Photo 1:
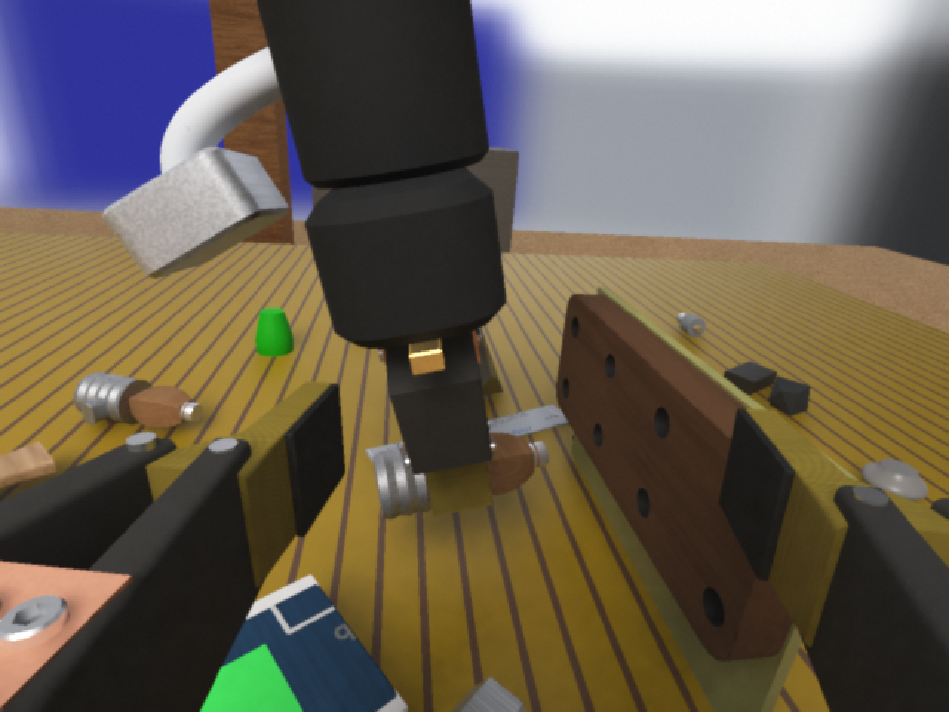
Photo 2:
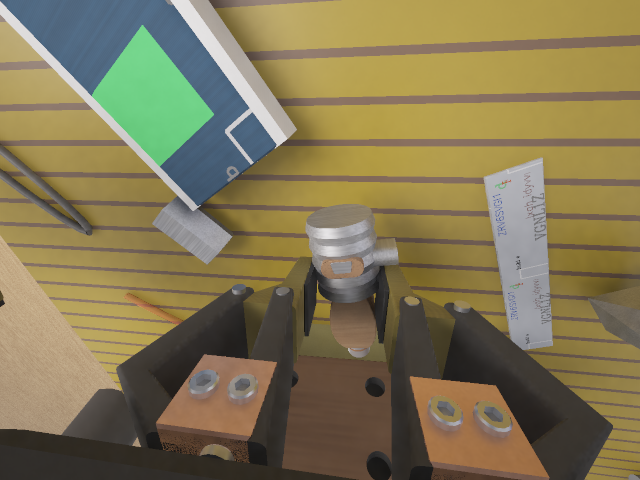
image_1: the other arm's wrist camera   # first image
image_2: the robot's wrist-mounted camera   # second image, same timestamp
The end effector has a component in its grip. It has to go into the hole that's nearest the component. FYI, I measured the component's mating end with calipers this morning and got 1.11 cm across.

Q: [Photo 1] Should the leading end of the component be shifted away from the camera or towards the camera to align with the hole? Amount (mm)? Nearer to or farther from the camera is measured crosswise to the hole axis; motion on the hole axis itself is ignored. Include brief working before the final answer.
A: Photo 1: leading end at (544, 452), hole at (597, 435)
Photo 2: leading end at (359, 349), hole at (375, 386)
Let g be the gap along the axis, d the offset away from photo 1's camera, and s the offset downward in photo 1
s ≈ 7.4 mm
In photo 1 it looks 24.2 mm out along the axis: 0.93 g + 0.37 d - 0.01 s = 24.2
In photo 2 it looks -9.9 mm across the axis (right is positive): 0.75 d - 0.66 s = -9.9
Solving: g = 28.8 mm, d = -6.7 mm
Final answer: away, 6.7 mm

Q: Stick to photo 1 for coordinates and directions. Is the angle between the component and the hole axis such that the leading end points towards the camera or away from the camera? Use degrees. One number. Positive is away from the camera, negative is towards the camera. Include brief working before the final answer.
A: If it were straight, the component would be seen about 74° from end-on
It's seen about 71° from end-on
Its rear end leans 74 - 71 = 3° towards the camera, so its leading end points away from the camera
Final answer: 3

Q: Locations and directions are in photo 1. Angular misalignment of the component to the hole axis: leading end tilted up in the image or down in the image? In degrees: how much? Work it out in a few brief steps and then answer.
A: Leading end at (544, 452)
50 mm back along its center line: (436, 474)
If it were straight, that would be at (433, 456)
The difference has a component of 18.6 px down in the image
At about 2.35 px/mm, that's 18.6 / 2.35 = 7.9 mm
Its rear end leans asin(7.9 / 50) = 9° that way, so its leading end points up in the image
Final answer: up, 9 degrees
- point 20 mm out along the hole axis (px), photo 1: (557, 436)
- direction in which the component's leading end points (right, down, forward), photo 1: [0.96, -0.14, 0.24]
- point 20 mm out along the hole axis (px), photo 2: (377, 365)
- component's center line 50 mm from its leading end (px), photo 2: (346, 267)
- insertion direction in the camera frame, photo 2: [0.05, 0.85, 0.53]
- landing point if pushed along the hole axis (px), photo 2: (357, 380)
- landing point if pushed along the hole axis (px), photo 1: (604, 451)
